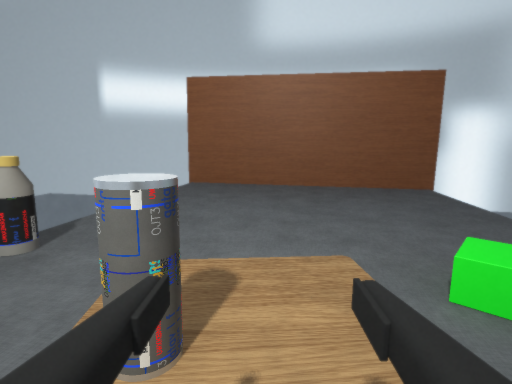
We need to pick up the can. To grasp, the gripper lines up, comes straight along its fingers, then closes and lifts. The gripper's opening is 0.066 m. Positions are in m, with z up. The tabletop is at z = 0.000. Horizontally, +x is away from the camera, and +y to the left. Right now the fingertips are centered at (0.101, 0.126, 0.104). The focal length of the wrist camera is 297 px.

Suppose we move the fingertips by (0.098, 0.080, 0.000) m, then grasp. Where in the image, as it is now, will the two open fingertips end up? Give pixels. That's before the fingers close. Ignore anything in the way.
(94, 219) and (189, 221)

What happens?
It's held firmly, and lifts cleanly.

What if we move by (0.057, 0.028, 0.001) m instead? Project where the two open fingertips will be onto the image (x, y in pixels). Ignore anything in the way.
(148, 238) and (267, 240)

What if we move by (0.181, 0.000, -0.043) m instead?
(223, 242) and (290, 243)

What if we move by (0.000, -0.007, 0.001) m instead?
(189, 286) and (371, 290)

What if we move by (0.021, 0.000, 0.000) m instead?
(183, 266) and (336, 268)
